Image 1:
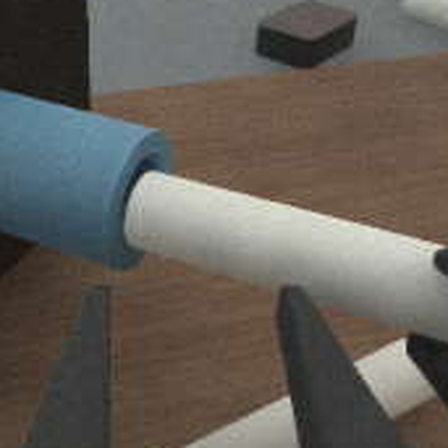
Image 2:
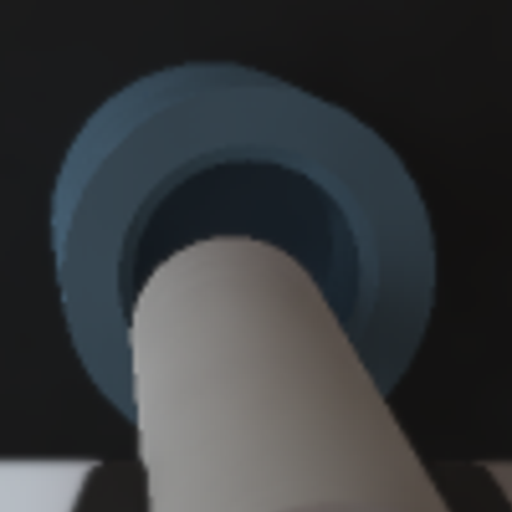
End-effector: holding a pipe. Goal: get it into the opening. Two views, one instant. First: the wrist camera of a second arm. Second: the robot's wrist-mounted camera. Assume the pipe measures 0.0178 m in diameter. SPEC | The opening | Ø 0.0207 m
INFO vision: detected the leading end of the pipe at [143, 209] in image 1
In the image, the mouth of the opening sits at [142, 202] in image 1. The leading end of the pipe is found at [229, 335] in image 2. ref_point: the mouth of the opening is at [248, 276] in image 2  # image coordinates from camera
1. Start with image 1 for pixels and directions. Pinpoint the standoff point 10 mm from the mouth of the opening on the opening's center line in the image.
[180, 213]
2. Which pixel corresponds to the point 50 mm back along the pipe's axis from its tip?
[359, 270]
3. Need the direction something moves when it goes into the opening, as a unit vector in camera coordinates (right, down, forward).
[-0.87, -0.32, 0.37]
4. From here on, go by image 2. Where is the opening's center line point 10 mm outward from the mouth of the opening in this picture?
[258, 290]
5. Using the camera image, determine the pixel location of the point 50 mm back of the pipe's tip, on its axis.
[267, 453]
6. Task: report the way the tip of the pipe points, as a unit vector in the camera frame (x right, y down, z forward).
[0.03, -0.26, 0.97]
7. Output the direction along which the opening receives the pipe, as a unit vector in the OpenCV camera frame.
[0.00, -0.24, 0.97]
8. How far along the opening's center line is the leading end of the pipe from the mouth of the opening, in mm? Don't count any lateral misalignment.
3 mm
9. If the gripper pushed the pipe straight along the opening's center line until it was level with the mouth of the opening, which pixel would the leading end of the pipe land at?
[227, 331]
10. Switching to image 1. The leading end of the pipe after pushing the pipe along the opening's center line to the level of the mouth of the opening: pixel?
[132, 206]
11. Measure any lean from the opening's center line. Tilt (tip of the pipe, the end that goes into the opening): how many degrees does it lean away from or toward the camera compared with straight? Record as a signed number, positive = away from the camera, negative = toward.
2°
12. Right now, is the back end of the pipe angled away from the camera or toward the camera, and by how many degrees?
Toward the camera, 2 degrees
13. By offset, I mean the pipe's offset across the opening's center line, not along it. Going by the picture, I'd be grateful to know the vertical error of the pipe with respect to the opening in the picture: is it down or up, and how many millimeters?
Down, 1 mm
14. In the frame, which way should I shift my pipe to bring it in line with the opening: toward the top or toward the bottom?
top
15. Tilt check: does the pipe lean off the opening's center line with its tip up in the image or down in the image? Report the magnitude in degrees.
down, 1 degree
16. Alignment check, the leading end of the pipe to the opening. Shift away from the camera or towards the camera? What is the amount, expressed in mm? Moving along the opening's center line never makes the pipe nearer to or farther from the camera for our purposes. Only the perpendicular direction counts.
away, 5 mm
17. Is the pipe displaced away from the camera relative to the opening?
No
